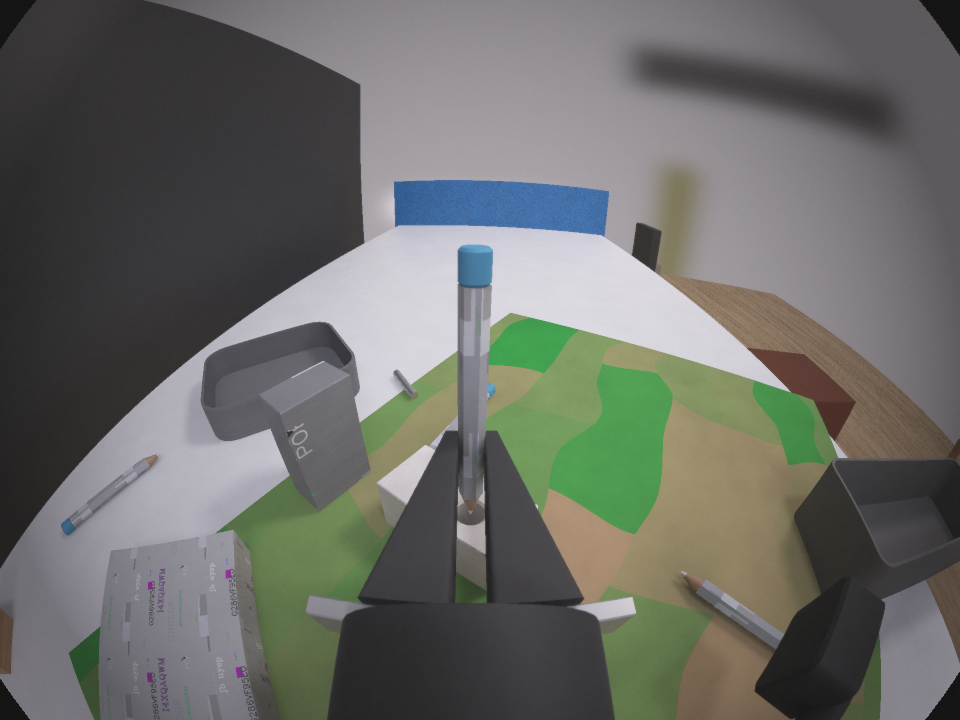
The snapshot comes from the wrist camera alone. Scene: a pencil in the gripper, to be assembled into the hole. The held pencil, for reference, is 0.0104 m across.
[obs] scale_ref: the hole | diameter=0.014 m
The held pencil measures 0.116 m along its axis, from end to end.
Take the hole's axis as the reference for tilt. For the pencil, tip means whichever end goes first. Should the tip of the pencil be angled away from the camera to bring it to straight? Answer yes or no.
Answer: yes

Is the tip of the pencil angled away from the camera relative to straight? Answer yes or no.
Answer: no

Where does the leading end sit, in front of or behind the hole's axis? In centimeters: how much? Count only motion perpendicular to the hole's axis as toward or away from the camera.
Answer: in front, 0.17 cm

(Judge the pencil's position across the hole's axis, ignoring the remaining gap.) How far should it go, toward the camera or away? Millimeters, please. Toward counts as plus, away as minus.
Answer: -1.7 mm

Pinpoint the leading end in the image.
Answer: (470, 513)

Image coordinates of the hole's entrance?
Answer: (470, 512)

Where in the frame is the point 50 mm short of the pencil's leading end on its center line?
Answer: (471, 429)

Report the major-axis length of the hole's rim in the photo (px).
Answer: 30 px

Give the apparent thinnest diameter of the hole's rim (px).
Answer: 24 px

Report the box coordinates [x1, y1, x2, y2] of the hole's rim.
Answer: [455, 500, 485, 524]

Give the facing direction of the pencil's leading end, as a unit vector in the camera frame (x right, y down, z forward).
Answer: [-0.02, 0.88, 0.47]

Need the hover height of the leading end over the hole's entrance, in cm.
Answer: 0.13 cm

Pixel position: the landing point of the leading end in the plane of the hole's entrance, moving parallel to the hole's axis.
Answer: (470, 514)

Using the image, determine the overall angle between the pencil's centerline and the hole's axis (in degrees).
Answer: 2°
